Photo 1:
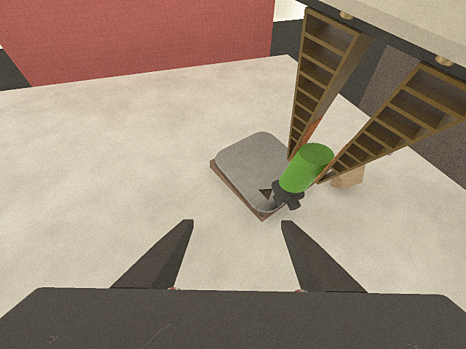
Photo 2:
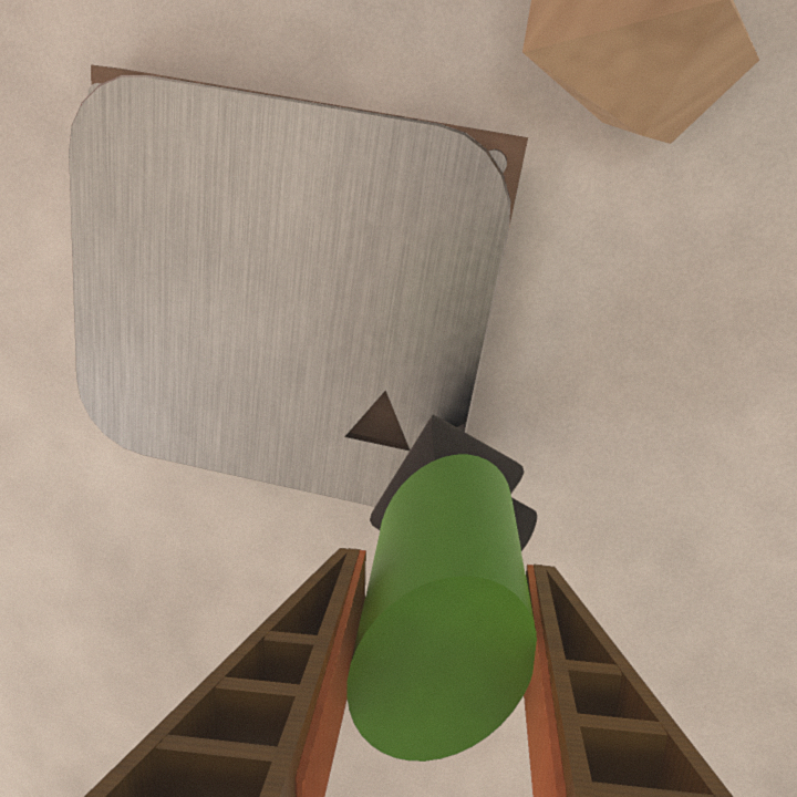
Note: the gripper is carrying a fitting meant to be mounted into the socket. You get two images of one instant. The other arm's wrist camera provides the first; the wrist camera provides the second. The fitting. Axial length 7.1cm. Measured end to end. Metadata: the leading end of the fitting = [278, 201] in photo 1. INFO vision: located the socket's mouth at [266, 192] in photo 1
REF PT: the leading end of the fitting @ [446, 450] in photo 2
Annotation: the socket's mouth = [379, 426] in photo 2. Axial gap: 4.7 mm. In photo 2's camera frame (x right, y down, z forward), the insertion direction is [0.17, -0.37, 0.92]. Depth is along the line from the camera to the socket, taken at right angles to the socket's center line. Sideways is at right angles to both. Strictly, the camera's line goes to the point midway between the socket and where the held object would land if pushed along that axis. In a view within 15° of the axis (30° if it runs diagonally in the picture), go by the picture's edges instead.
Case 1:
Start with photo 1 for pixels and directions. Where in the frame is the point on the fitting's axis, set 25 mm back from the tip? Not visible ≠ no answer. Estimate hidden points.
[289, 188]

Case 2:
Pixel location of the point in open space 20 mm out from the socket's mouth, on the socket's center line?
[270, 181]

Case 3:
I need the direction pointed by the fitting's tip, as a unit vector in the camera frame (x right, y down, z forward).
[-0.19, 0.57, 0.80]

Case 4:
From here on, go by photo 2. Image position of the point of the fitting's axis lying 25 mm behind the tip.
[445, 500]

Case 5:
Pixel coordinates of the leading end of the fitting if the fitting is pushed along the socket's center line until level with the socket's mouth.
[449, 440]

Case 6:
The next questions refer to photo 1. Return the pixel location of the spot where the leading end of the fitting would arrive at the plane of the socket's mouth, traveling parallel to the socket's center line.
[277, 204]

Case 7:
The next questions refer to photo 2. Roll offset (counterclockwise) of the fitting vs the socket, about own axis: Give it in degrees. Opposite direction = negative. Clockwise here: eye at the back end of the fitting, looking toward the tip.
-20

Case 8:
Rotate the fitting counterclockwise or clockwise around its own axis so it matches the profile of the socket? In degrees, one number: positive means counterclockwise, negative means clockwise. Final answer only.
+20

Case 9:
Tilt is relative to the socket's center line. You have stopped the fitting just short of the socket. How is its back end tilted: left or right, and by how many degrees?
Right, 3°

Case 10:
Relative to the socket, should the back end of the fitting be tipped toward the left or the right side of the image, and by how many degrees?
Toward the left side, 3 degrees

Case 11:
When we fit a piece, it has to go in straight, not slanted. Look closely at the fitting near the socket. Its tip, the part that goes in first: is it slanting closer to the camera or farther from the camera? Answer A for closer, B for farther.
B

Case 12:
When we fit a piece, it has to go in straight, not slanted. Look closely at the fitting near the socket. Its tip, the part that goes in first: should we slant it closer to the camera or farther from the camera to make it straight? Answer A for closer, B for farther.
A

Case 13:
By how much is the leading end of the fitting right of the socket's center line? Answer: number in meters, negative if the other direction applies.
+0.0153

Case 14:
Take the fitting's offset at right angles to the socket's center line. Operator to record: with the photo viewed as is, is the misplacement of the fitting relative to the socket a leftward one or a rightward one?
Rightward

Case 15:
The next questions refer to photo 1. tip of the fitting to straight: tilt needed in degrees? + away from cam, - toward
+3°

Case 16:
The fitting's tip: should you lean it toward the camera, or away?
away
